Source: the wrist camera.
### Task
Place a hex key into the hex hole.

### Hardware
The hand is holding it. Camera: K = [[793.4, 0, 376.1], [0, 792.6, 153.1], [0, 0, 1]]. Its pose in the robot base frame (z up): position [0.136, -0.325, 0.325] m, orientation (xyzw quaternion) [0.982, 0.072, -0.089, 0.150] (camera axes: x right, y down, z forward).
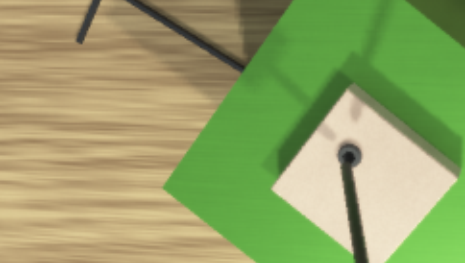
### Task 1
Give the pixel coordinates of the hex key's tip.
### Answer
x=346, y=166
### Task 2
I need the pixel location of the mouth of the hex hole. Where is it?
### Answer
x=348, y=157
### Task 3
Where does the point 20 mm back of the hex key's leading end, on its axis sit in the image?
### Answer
x=353, y=208
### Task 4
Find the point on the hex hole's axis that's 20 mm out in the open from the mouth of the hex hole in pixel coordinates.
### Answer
x=329, y=181
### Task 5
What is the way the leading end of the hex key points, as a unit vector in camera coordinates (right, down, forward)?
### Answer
[-0.11, -0.48, 0.87]
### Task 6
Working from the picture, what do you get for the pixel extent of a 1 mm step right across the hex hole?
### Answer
3.7
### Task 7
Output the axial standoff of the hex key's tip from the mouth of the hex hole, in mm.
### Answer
8.0
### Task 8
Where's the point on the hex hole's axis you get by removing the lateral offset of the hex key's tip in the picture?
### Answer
x=341, y=166
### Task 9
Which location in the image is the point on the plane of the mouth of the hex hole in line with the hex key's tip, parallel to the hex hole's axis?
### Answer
x=353, y=157
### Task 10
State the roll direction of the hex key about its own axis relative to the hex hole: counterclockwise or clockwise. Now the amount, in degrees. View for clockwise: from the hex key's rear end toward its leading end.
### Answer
Hard to tell from this view: probably between 16.0° clockwise and 24.0° counterclockwise. I'd look again from closer, or from another side.
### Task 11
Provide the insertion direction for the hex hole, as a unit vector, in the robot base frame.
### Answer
[0.00, 0.00, -1.00]
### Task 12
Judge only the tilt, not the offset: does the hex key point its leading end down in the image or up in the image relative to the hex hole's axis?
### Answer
up
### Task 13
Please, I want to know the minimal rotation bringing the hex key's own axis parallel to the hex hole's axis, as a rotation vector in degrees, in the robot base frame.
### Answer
[-10, -19, 0]
